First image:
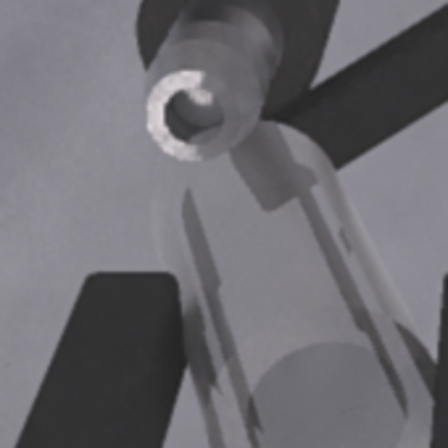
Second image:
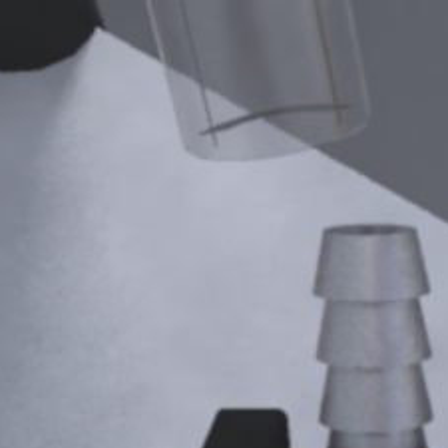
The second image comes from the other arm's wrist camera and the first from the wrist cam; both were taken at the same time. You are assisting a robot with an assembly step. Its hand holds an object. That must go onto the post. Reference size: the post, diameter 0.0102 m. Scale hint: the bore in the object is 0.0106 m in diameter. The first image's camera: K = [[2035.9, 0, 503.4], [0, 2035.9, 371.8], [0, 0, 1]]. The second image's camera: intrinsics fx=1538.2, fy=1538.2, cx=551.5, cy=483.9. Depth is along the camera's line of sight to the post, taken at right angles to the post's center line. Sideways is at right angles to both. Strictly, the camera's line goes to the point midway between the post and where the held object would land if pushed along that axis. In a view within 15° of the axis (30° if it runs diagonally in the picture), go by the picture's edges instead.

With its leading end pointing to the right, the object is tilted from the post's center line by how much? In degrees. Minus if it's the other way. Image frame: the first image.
-14
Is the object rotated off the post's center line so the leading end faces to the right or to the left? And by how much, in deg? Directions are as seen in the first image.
14° left
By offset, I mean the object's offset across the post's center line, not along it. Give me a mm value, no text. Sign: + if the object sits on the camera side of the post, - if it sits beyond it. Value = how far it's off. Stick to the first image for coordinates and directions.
-3
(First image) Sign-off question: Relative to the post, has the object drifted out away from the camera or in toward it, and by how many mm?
Out away from the camera, 3 mm
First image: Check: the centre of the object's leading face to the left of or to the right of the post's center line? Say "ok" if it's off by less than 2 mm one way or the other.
right
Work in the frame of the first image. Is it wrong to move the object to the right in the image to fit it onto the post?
Yes
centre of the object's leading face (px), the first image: (247, 210)
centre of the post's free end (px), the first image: (193, 116)
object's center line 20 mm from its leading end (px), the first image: (285, 307)
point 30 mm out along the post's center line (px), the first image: (130, 253)
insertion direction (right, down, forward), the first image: [0.01, -0.43, 0.90]
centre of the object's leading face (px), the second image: (278, 131)
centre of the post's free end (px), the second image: (369, 229)
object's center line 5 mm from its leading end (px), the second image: (264, 71)
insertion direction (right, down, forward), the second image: [0.00, 0.96, 0.28]
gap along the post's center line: 8 mm
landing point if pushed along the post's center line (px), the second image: (283, 232)
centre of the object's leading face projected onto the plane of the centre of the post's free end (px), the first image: (259, 174)
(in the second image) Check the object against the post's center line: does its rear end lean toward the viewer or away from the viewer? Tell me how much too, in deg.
12° toward
